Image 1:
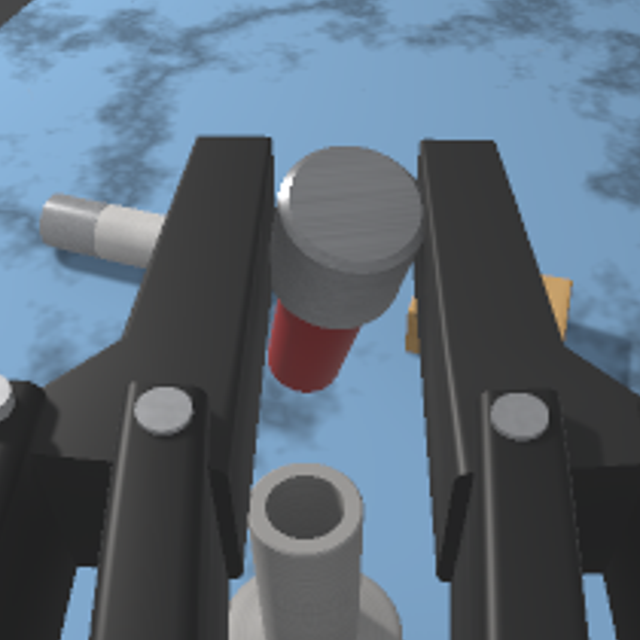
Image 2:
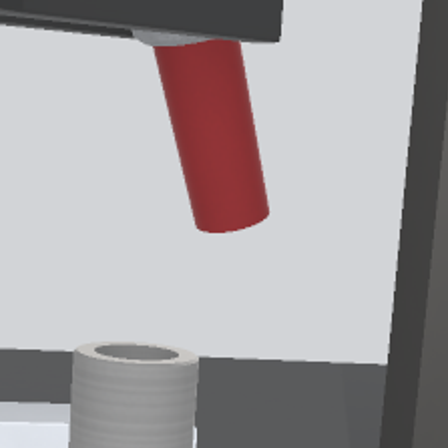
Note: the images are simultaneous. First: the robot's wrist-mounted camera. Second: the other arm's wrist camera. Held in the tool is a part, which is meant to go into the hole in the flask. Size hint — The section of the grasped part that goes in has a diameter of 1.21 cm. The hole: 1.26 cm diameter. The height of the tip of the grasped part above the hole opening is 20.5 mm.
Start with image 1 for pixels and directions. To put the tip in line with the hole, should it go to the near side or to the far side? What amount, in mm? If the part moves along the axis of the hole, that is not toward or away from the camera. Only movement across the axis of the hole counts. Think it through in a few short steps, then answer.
Image 1: tip at (304, 358), hole at (305, 506)
Image 2: tip at (232, 218), hole at (136, 352)
Let g be the gap along the axis, d the offset away from image 1's camera, and s the offset to the right in image 1
s ≈ 0.7 mm
In image 1 it looks 22.8 mm out along the axis: 0.55 g + 0.83 d = 22.8
In image 2 it looks 21.0 mm out along the axis: 0.98 g + 0.07 d - 0.16 s = 21.0
Solving: g = 20.6 mm, d = 13.9 mm
=> Near side, 13.9 mm
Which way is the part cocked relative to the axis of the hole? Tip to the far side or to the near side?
Far side
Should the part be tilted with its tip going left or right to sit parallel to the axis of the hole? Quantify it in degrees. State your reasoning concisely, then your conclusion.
Tip at (304, 358)
30 mm back along its center line: (335, 264)
If it were straight, that would be at (301, 201)
The difference has a component of 31.7 px right
At about 7.86 px/mm, that's 31.7 / 7.86 = 4.0 mm
Its tail end leans asin(4.0 / 30) = 8° that way, so its tip points left
=> Right, 8°
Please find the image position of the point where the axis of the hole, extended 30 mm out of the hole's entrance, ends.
(300, 383)
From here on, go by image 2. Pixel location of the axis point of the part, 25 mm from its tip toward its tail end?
(198, 53)
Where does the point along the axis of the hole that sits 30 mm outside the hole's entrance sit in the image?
(149, 147)
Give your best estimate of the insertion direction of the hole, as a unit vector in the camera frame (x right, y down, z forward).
[-0.09, 0.98, 0.20]
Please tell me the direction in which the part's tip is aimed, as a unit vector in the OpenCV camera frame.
[0.16, 0.87, 0.47]
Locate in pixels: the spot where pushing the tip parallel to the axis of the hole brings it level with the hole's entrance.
(222, 352)
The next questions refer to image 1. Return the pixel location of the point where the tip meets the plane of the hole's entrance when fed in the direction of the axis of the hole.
(307, 440)
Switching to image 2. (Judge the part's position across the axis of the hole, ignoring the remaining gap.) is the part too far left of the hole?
no
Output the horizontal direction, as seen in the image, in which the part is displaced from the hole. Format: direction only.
right
